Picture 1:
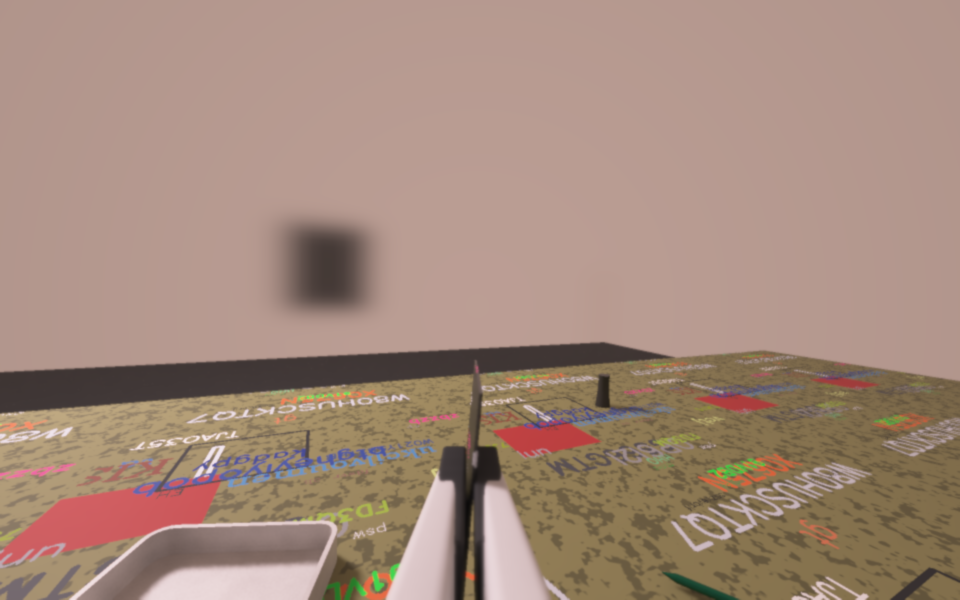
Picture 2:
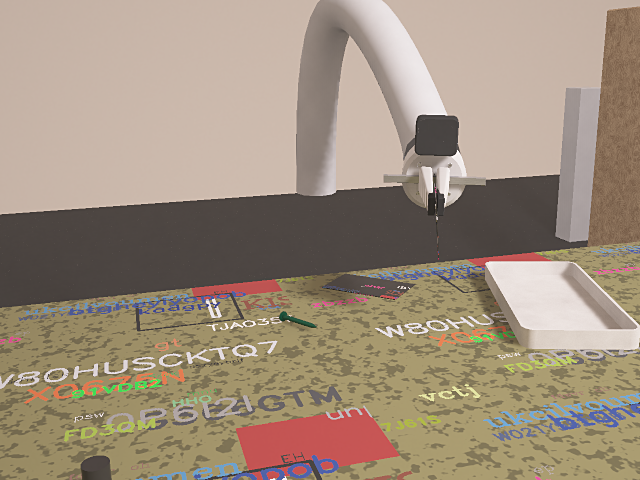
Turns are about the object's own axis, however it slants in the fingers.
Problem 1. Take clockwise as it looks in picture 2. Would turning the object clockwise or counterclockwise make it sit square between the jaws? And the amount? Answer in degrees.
5 deg clockwise
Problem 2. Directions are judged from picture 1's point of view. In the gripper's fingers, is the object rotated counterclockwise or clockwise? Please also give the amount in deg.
5 deg clockwise
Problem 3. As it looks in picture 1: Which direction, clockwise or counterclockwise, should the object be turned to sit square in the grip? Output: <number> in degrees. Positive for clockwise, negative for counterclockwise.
-5
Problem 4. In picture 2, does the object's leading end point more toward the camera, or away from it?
Toward
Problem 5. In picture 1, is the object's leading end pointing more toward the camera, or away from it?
Away
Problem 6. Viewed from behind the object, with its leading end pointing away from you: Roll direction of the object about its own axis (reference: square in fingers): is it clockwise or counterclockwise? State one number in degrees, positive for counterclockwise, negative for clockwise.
-5
